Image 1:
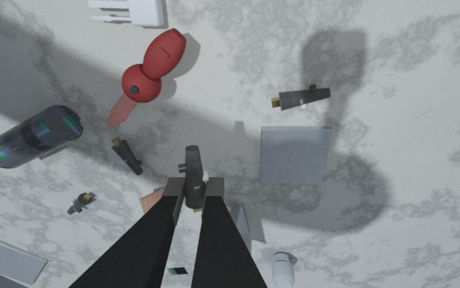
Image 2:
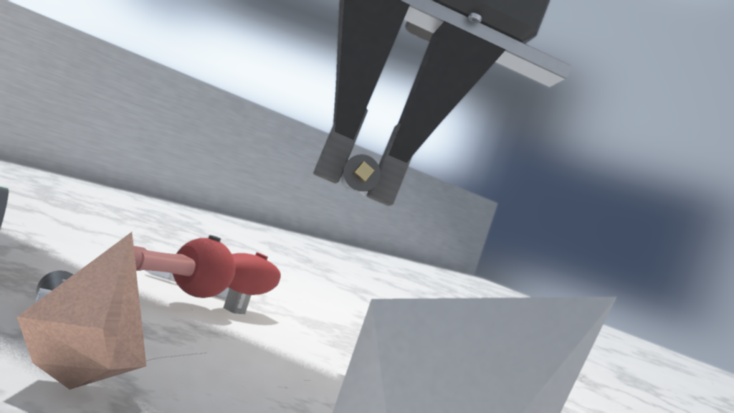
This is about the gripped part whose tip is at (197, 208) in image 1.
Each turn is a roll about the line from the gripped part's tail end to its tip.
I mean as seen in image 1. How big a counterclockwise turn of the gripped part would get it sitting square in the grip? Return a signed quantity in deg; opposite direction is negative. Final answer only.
-17
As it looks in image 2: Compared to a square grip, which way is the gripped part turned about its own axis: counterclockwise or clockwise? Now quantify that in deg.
clockwise, 17°
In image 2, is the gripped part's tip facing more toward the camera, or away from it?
toward
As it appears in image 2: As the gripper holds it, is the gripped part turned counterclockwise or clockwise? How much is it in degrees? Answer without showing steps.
clockwise, 17°
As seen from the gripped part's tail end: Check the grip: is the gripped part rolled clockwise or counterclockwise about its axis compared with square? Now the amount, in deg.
counterclockwise, 17°
